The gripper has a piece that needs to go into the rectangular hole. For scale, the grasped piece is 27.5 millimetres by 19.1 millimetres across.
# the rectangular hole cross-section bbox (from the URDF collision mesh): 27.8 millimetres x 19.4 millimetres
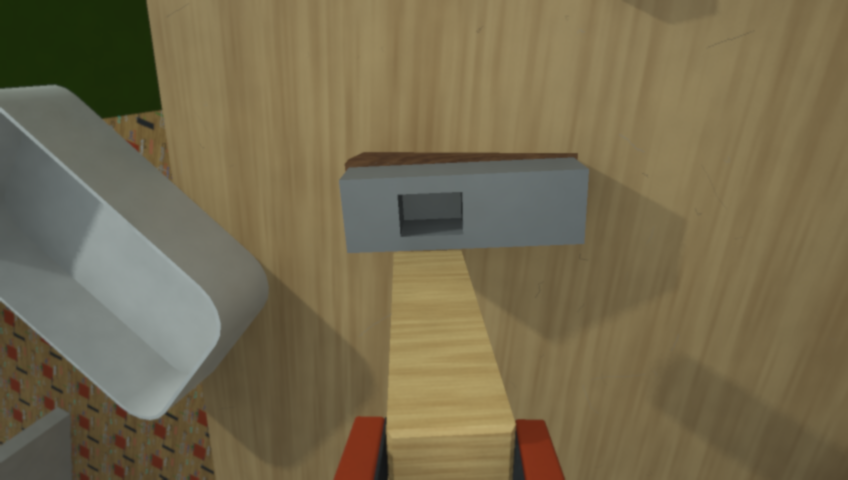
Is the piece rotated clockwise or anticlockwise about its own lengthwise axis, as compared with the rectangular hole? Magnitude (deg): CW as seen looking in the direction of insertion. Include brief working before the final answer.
Across its tip, its midline runs from (397, 272) to (457, 270)
Matched to the rectangular hole, that would run from (397, 273) to (457, 269)
So it's rolled about 2° clockwise
Answer: Clockwise, 2°
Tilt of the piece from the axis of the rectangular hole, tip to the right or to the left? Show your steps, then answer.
Tip at (427, 271)
50 mm back along its center line: (435, 334)
If it were straight, that would be at (424, 335)
The difference has a component of 11.0 px to the right
At about 3.11 px/mm, that's 11.0 / 3.11 = 3.5 mm
Its rear end leans asin(3.5 / 50) = 4° that way, so its tip points to the left
Answer: Left
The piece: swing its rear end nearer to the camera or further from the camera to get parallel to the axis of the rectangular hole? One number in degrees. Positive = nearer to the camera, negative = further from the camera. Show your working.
If it were straight, the piece would be seen about 24° from end-on
It's seen about 24° from end-on
Its rear end leans 24 - 24 = 0°
Answer: 0
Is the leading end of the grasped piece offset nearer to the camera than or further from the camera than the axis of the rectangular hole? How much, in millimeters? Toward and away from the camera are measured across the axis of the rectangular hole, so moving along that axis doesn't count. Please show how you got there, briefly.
Tip at (427, 271), rectangular hole at (430, 214)
Gap along the axis ≈ 16.3 mm
Pushed straight in, it lands at (428, 256)
Its miss has a component of 41.9 px further from the camera
Scale that way ≈ 2.13 px/mm
Offset = 41.9 / 2.13 = 19.7 mm
Answer: Further, 19.7 mm
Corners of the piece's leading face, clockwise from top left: (396, 253), (458, 252), (457, 288), (398, 290)
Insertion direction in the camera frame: [0.02, -0.35, 0.94]
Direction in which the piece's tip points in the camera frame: [-0.05, -0.34, 0.94]
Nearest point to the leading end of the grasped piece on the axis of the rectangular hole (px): (430, 227)
